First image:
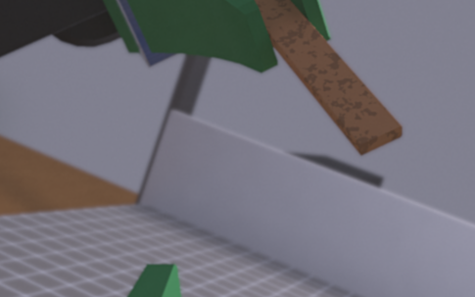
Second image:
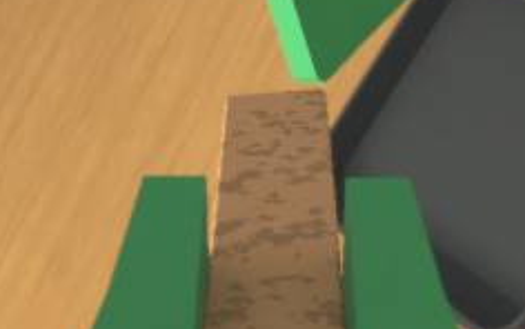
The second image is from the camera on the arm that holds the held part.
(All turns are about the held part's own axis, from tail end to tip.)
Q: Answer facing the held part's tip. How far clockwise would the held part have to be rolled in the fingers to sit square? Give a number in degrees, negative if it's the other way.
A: -5
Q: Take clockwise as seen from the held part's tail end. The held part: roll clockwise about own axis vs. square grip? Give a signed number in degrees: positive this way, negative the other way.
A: -5
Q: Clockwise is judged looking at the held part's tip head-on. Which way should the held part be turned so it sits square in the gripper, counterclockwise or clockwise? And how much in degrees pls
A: 5 degrees counterclockwise
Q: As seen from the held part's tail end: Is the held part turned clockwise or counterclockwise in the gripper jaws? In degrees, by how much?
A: 5 degrees counterclockwise
